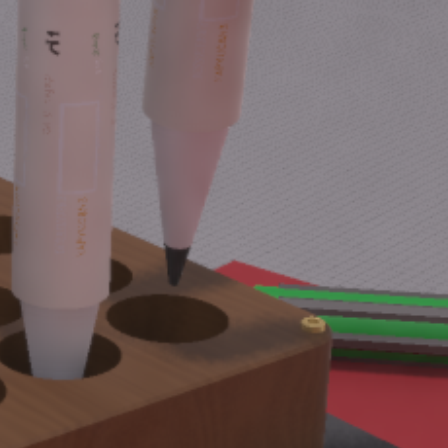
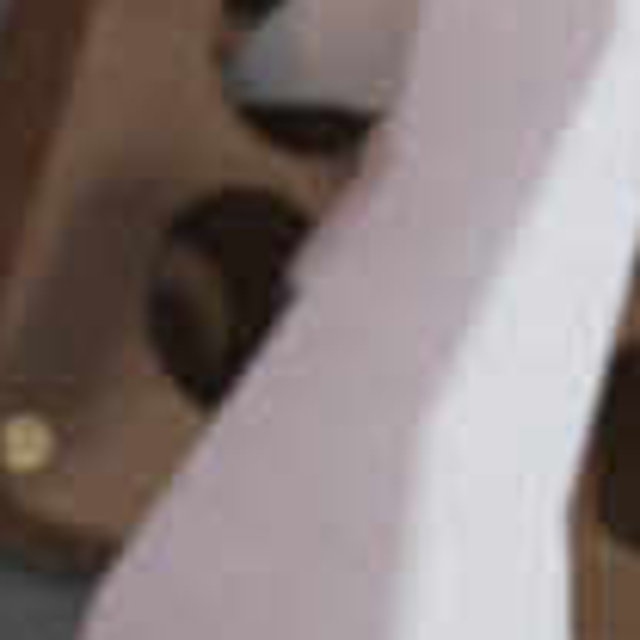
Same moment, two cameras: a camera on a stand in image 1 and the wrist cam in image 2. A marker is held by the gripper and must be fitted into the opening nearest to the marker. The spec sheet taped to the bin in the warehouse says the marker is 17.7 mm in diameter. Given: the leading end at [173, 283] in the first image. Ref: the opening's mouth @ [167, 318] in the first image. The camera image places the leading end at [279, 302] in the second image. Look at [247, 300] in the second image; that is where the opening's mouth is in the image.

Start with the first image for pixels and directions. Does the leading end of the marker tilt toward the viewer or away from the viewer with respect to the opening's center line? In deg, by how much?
Away, 10 degrees
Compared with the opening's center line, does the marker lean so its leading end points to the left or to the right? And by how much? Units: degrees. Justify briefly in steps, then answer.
Leading end at [173, 283]
50 mm back along its center line: [197, 47]
If it were straight, that would be at [186, 30]
The difference has a component of 11.9 px to the right
At about 5.65 px/mm, that's 11.9 / 5.65 = 2.1 mm
Its tail end leans asin(2.1 / 50) = 2° that way, so its leading end points to the left
=> Left, 2 degrees
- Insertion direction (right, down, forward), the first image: [0.02, 0.93, 0.36]
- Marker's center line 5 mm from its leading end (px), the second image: [299, 289]
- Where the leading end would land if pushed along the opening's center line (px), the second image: [243, 310]
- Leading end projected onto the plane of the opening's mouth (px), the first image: [171, 317]
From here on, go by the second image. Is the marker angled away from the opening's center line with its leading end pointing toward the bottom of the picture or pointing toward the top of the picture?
Down
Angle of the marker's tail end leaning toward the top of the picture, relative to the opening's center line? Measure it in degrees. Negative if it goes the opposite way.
8
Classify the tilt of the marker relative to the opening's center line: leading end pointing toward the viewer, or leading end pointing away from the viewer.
Away
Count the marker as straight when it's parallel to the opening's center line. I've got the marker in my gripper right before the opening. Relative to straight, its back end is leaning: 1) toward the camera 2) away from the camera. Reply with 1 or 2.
1
